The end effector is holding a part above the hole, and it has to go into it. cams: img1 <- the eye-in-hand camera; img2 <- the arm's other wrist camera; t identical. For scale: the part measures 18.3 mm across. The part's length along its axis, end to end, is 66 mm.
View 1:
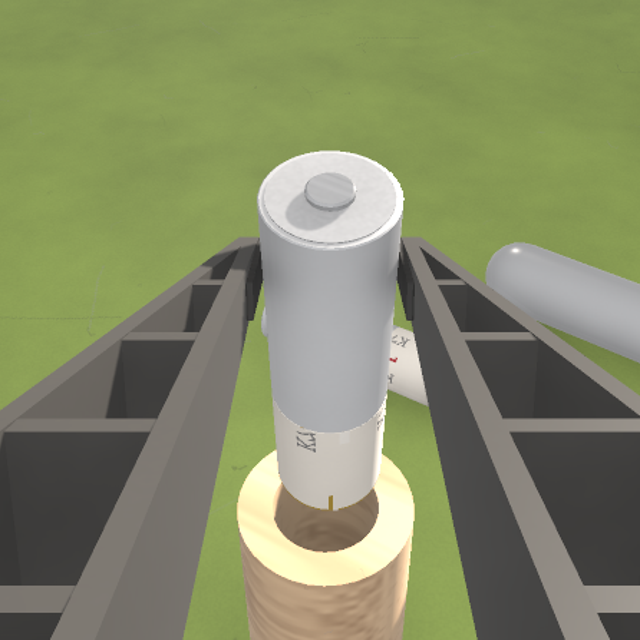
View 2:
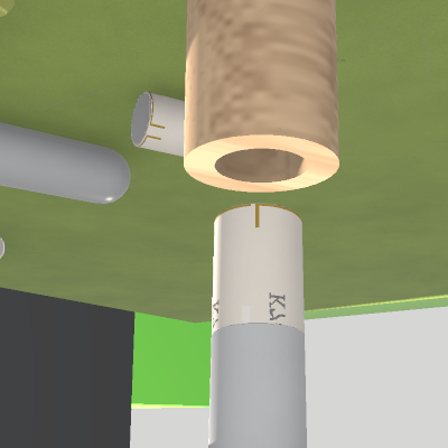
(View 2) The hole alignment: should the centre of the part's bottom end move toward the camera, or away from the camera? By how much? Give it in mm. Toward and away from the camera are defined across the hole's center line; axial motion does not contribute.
0 mm
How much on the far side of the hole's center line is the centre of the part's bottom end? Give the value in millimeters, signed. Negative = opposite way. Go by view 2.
0
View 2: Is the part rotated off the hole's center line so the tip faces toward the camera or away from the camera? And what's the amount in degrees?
9° away
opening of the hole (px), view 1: [325, 505]
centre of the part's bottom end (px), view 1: [329, 464]
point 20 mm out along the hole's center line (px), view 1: [325, 434]
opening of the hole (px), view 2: [261, 166]
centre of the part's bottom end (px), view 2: [258, 221]
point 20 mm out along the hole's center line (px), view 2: [261, 258]
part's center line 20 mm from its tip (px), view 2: [258, 313]
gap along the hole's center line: 12 mm
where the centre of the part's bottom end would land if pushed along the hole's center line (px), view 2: [258, 166]
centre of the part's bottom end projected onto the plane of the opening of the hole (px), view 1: [329, 506]
